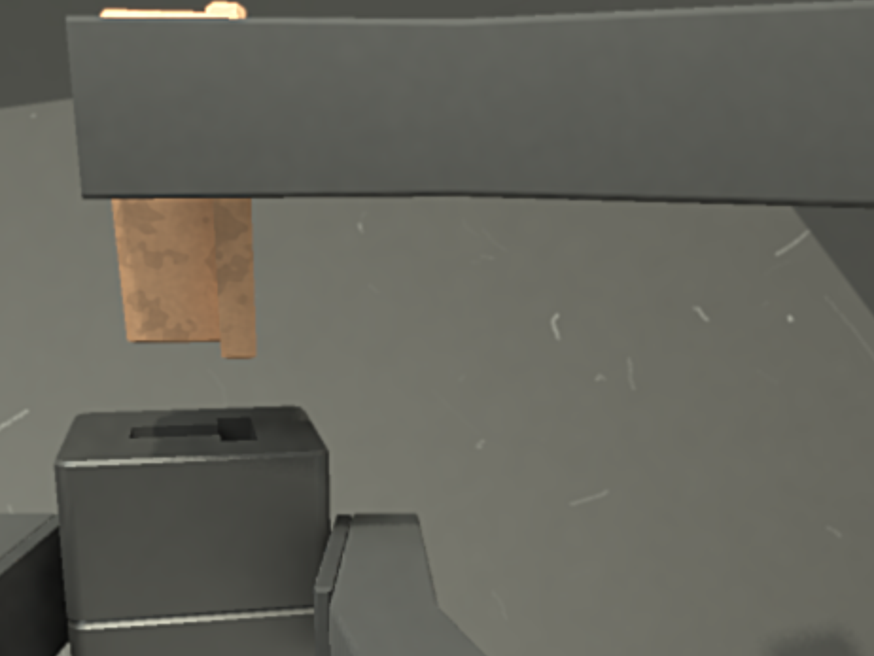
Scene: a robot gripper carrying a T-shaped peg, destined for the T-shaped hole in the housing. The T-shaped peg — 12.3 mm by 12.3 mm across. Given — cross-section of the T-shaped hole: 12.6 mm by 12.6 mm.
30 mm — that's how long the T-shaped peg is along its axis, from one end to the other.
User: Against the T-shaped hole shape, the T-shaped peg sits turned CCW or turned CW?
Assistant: CW

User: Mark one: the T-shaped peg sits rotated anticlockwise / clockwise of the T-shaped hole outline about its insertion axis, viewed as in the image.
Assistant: clockwise

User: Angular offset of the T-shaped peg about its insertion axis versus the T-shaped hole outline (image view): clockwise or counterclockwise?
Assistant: clockwise

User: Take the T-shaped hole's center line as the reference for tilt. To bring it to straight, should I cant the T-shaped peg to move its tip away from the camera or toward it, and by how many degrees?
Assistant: Tip toward the camera, 22°

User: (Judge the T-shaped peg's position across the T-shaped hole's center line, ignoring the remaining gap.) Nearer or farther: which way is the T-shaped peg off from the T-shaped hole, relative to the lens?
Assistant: Nearer

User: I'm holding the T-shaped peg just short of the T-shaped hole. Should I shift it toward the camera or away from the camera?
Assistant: I should shift it away from the camera.
